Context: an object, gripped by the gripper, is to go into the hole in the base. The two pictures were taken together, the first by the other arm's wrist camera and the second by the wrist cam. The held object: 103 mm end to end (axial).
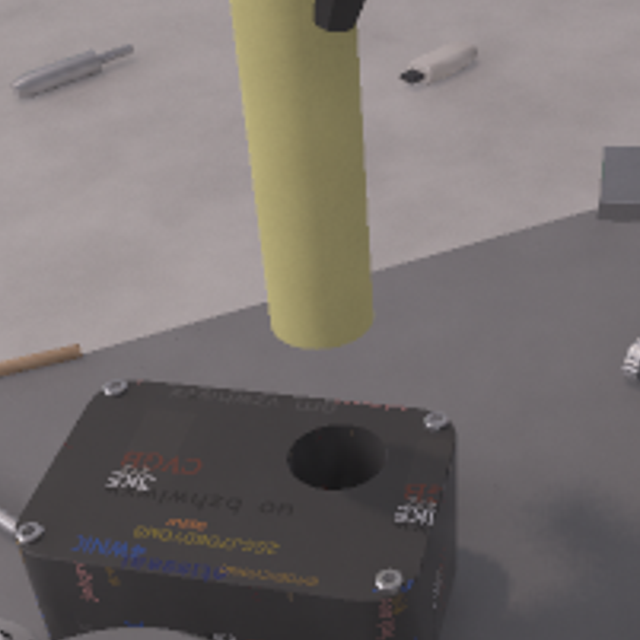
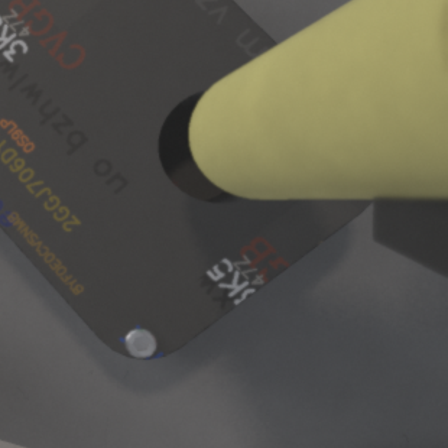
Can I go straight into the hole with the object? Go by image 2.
Yes. It's lined up and straight, so slide it straight in.
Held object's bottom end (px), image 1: [322, 318]
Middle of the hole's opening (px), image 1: [336, 456]
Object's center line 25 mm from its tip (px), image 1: [312, 208]
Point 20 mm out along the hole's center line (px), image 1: [330, 385]
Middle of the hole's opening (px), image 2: [220, 145]
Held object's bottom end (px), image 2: [261, 133]
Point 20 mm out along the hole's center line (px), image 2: [242, 139]
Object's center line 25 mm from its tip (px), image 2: [302, 121]
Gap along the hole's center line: 37.2 mm
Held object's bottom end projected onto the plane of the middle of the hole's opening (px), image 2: [218, 145]
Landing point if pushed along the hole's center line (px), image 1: [334, 457]
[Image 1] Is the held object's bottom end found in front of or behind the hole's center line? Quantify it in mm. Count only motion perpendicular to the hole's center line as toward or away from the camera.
0.2 mm in front
